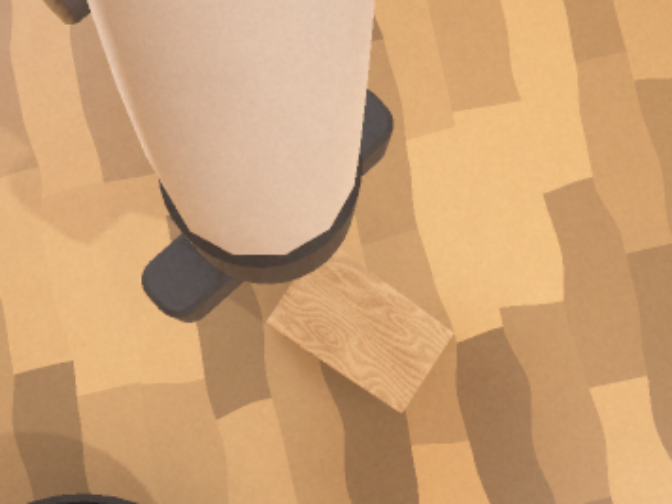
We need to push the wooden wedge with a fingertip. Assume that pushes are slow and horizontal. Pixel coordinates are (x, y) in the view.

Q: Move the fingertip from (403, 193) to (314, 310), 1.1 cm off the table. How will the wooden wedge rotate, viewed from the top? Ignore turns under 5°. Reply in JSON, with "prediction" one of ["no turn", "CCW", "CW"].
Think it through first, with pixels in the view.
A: In the view, it goes mostly down.
The center of mass is at (344, 316).
The push's line passes left of the center of mass.
Pushing down, left of the center of mass, turns it counterclockwise.
Answer: {"prediction": "CCW"}
